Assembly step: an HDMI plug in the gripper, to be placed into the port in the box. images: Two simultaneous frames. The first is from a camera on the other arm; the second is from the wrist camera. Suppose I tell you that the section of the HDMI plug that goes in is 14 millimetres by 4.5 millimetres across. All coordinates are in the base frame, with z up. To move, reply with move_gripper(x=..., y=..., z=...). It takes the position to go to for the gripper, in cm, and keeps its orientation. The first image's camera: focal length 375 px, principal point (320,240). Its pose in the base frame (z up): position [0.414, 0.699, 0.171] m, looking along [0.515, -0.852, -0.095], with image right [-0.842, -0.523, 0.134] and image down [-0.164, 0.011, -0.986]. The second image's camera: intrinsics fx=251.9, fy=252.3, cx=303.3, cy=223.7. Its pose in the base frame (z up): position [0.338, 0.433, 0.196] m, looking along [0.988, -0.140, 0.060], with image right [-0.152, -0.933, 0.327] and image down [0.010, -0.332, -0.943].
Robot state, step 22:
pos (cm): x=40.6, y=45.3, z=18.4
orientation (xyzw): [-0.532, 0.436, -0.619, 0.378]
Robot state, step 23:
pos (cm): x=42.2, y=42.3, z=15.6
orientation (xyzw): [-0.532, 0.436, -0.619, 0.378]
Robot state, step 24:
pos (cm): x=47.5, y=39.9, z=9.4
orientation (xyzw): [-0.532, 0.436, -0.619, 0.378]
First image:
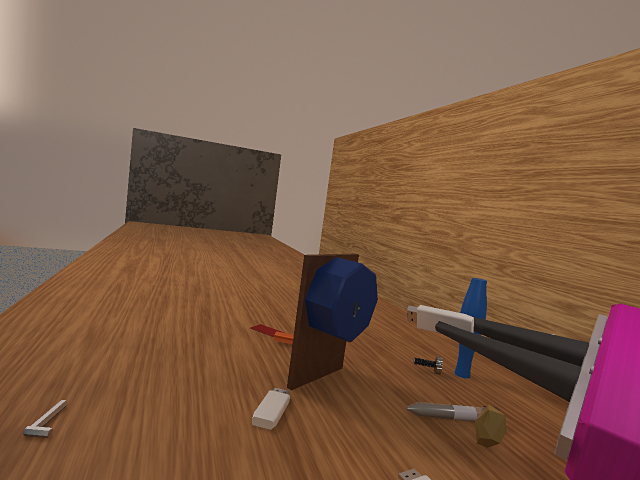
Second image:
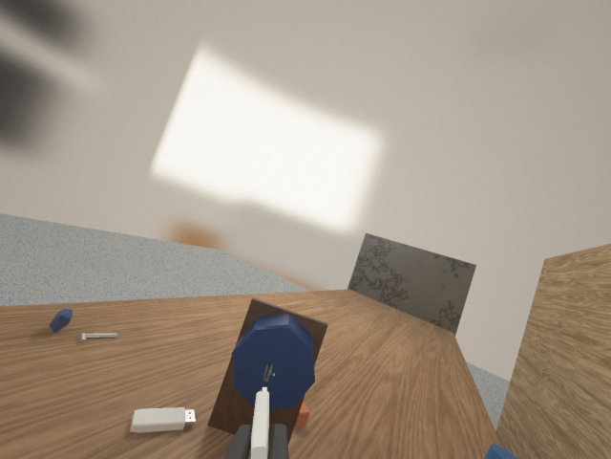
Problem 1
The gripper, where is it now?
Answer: x=47.5, y=39.9, z=9.4
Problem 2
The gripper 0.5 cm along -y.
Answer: move_gripper(x=47.5, y=39.4, z=9.4)
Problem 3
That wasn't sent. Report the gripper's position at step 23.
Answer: x=42.2, y=42.3, z=15.6
